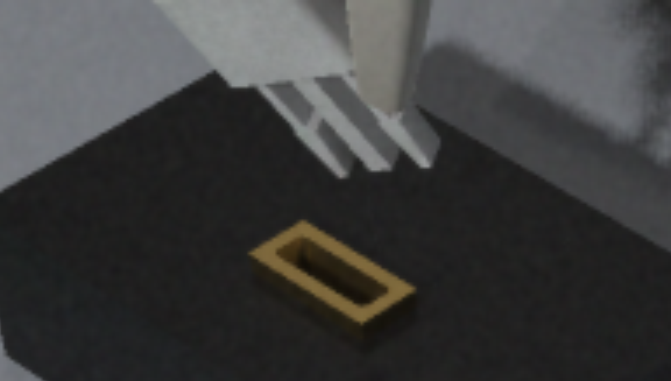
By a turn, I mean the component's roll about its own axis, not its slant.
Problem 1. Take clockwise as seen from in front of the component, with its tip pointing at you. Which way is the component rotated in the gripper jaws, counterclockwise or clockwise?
Clockwise

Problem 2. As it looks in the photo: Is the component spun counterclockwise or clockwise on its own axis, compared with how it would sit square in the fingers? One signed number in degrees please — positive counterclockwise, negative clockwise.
16
